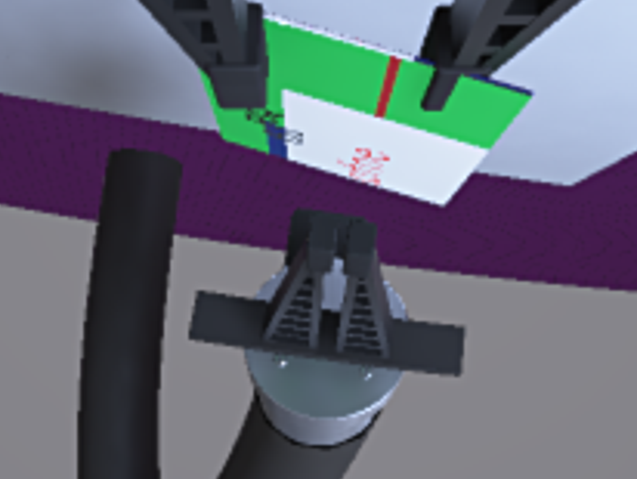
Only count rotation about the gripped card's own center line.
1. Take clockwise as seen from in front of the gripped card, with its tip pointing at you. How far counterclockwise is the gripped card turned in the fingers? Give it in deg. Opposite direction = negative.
17
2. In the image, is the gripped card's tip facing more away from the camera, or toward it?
Away
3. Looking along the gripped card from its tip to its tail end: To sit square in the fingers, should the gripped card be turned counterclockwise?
No
